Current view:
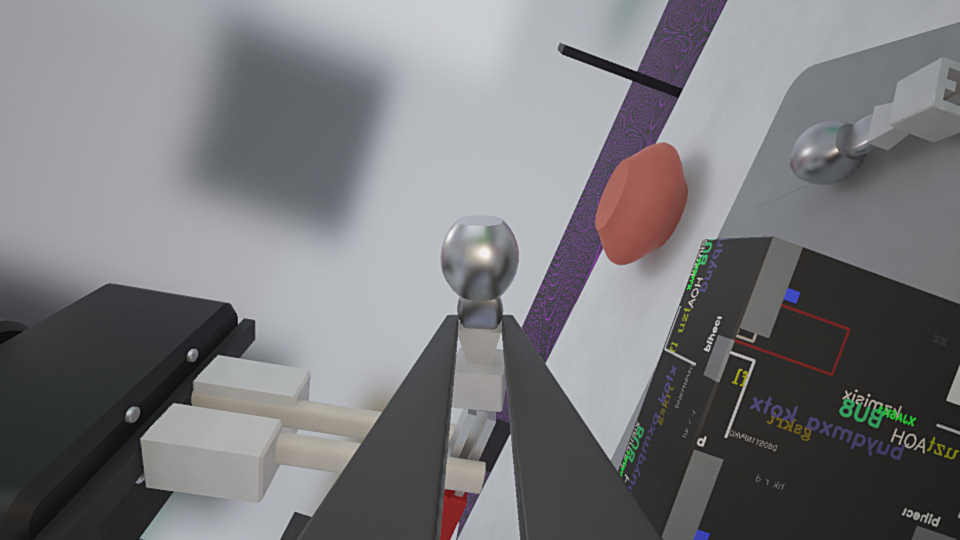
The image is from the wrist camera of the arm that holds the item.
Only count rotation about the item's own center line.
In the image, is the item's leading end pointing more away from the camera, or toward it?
away
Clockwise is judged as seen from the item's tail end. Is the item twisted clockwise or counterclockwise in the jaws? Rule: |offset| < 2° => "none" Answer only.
clockwise
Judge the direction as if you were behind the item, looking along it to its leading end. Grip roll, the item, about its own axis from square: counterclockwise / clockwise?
clockwise
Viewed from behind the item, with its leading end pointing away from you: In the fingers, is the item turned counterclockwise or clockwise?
clockwise
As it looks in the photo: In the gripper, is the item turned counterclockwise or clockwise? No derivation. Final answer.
clockwise
